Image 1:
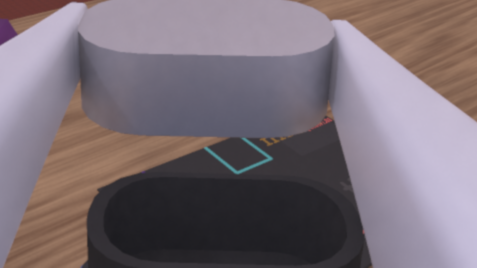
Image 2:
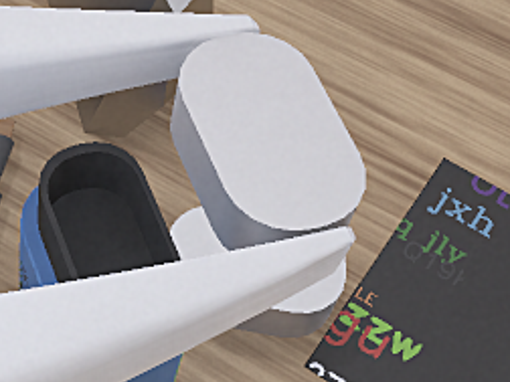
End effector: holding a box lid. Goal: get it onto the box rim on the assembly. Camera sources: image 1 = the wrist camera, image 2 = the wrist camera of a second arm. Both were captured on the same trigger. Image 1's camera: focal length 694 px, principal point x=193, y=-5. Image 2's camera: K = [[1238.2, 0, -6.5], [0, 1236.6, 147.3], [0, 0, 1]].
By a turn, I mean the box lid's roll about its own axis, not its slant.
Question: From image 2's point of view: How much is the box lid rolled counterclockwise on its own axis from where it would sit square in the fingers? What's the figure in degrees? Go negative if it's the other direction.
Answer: 2

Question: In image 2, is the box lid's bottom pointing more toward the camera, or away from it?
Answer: away

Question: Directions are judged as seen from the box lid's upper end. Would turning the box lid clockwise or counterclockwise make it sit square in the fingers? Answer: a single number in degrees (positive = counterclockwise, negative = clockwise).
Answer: -2

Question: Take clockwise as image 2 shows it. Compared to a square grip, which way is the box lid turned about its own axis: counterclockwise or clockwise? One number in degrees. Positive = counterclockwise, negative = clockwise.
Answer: 2
